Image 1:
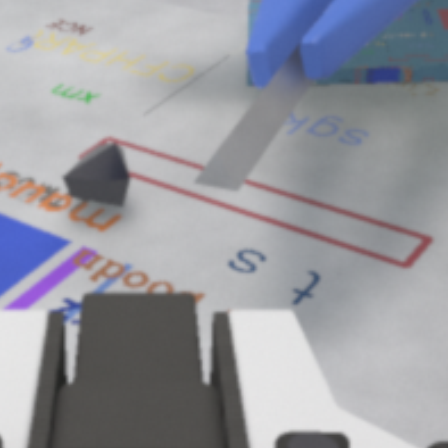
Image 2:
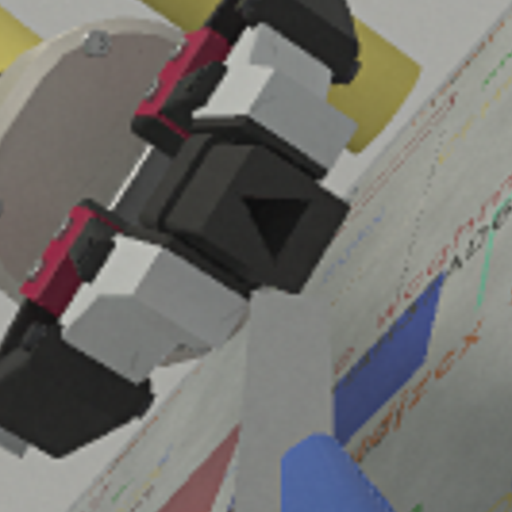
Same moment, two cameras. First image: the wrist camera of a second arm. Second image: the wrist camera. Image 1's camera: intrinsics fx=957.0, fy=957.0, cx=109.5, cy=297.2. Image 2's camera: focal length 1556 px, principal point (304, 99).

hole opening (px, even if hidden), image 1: (138, 346)
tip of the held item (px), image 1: (215, 175)
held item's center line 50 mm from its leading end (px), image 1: (297, 64)
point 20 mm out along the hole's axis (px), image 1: (138, 272)
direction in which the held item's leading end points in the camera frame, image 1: [-0.41, 0.54, -0.73]
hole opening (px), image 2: (276, 219)
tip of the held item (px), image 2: (288, 314)
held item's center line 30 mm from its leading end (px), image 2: (284, 449)
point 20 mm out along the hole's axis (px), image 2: (324, 228)
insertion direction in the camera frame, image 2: [-0.30, 0.02, 0.95]
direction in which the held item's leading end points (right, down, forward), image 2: [0.00, -0.25, 0.97]
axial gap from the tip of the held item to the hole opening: 43.0 mm
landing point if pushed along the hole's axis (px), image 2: (190, 278)
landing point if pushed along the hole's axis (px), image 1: (238, 308)
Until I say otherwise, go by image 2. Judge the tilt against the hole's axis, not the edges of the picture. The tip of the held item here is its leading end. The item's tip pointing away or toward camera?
away
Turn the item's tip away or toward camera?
toward
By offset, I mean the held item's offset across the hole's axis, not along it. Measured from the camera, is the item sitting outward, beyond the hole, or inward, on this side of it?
Inward
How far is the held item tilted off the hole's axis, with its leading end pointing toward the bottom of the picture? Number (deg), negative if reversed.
-20
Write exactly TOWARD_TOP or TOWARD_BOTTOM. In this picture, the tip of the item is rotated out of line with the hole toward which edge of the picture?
TOWARD_TOP
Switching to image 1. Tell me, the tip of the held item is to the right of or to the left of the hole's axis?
right
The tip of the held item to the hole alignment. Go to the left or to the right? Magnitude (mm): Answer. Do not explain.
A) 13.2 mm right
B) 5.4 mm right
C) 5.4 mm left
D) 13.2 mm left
D
